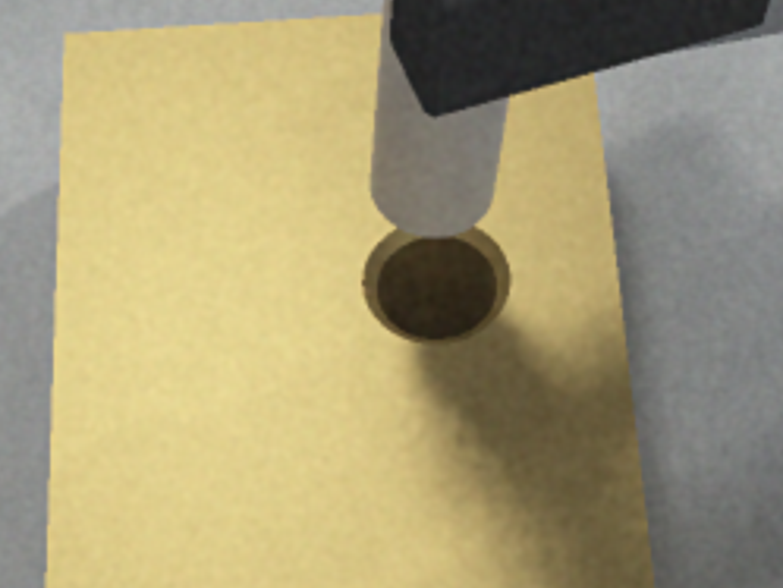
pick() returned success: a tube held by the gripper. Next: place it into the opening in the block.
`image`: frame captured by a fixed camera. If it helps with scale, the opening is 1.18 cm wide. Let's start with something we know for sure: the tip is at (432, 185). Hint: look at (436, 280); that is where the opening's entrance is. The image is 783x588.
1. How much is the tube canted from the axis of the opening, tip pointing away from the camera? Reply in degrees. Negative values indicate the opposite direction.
-1
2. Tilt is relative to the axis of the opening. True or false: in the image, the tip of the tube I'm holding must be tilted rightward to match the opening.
True
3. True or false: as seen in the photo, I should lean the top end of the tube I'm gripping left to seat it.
True
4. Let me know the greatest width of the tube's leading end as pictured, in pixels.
125 px
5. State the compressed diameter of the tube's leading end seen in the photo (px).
102 px
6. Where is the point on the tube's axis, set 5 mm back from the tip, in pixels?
(435, 153)
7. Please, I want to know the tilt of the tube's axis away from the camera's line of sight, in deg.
35°
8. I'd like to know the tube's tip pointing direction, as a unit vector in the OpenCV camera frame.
[-0.10, 0.54, 0.84]
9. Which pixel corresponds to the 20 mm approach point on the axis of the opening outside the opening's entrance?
(428, 164)
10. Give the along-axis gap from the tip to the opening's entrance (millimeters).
16 mm
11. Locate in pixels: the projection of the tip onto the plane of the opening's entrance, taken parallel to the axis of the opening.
(438, 279)
